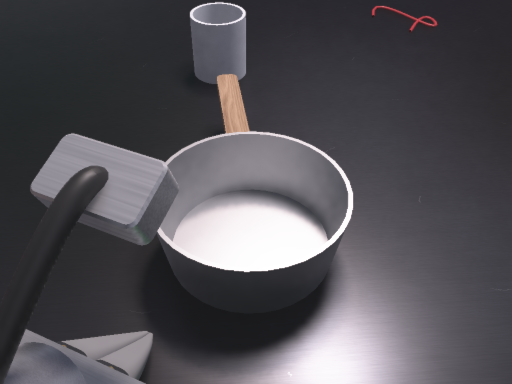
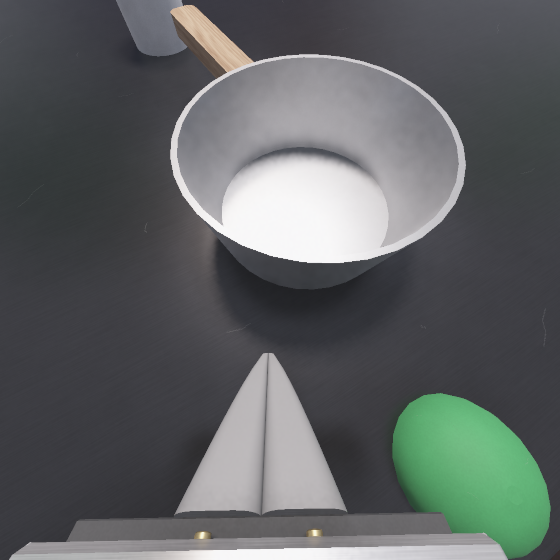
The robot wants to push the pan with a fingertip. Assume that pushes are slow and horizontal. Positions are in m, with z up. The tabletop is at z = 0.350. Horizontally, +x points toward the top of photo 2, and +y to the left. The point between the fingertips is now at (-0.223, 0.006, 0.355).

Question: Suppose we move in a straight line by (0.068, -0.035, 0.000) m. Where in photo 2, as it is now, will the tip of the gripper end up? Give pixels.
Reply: (317, 257)

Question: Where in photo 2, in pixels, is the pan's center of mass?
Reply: (302, 182)

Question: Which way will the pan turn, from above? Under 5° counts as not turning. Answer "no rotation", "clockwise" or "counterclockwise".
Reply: counterclockwise
